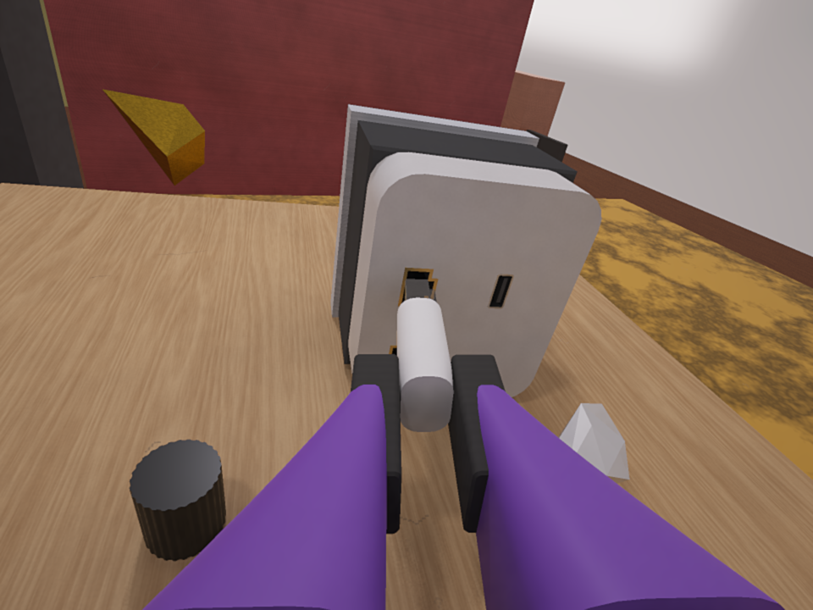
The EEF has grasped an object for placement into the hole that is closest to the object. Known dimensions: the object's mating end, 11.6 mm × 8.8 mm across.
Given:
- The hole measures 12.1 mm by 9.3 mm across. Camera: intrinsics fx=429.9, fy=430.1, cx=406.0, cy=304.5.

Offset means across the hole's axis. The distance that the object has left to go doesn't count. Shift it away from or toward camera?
Away
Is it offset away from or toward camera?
Toward
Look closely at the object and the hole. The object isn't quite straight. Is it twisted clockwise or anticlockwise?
anticlockwise
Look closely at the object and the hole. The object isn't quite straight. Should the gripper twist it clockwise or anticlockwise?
clockwise
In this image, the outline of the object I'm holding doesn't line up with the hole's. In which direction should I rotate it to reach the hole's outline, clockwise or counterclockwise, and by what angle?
Clockwise, 7.8°.
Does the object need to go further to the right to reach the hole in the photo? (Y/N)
Y
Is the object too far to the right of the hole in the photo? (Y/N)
N
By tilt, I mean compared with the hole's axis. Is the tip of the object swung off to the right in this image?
Yes.
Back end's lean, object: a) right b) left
b
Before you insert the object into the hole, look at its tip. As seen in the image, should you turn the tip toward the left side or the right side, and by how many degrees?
The left side, 8.3 degrees
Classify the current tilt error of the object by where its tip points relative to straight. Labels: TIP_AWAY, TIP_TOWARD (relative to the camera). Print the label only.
TIP_AWAY
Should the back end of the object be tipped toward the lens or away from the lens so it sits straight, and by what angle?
Away from the lens, 4.8°
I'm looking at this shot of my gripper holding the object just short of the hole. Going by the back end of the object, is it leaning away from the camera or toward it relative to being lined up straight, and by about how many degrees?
Toward the camera, 4.8°
